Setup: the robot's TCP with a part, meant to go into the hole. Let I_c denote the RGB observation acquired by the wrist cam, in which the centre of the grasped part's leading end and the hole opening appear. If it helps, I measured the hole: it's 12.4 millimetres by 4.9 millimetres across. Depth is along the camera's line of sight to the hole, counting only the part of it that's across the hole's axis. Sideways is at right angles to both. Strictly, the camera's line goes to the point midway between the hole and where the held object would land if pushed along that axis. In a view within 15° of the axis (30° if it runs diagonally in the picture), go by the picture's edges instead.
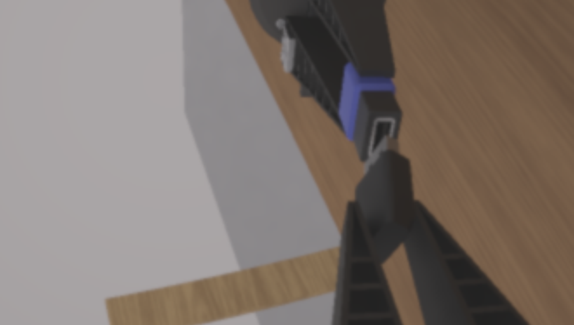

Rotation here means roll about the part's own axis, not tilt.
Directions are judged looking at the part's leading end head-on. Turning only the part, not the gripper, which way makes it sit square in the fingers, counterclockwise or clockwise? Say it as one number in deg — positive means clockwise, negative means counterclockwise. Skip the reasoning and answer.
24

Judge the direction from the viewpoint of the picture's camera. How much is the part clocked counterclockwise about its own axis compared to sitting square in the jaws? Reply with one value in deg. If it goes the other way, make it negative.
-24

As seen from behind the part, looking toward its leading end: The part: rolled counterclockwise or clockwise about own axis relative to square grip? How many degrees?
24° clockwise

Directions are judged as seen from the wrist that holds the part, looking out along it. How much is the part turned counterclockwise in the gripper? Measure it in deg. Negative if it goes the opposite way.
-24
